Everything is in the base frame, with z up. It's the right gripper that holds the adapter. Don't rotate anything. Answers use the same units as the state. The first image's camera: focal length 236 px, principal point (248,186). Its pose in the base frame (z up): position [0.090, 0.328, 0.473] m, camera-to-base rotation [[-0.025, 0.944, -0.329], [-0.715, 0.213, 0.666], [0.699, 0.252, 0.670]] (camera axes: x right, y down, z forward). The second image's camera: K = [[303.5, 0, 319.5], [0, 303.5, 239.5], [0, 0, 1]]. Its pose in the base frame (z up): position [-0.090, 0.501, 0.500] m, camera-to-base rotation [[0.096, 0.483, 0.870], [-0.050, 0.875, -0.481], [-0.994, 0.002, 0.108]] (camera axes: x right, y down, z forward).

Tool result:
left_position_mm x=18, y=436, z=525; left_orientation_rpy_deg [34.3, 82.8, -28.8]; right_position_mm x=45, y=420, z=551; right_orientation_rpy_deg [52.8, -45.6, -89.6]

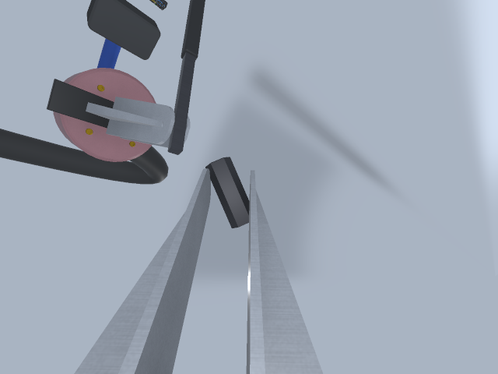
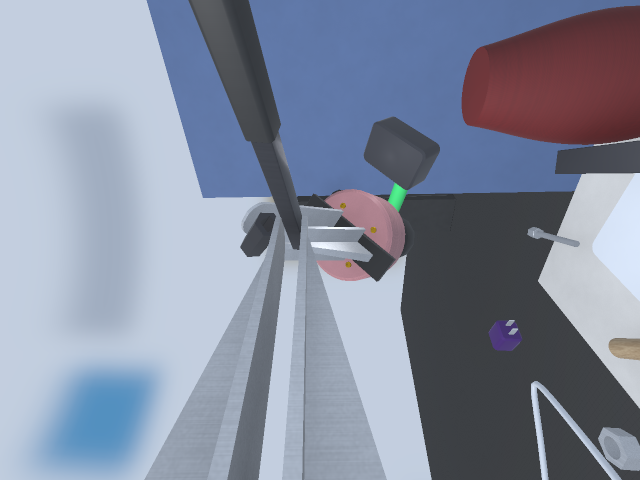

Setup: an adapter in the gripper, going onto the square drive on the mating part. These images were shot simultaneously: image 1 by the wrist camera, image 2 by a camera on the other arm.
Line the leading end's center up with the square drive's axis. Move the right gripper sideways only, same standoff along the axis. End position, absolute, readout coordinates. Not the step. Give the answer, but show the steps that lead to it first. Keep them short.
Now at x=45, y=420, z=551
Move by x=0, y=14, z=-18
x: 45 + 0 = 45
y: 420 + 14 = 434
z: 551 - 18 = 533
Answer: x=45, y=434, z=533
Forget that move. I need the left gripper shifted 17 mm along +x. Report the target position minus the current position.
x=17, y=0, z=0
